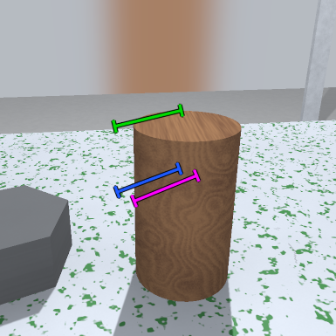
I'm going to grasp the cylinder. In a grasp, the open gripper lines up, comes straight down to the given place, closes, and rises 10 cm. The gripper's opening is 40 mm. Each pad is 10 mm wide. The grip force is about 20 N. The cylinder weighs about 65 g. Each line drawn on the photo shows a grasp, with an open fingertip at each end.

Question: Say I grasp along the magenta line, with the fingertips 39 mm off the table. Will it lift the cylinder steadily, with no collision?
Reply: No
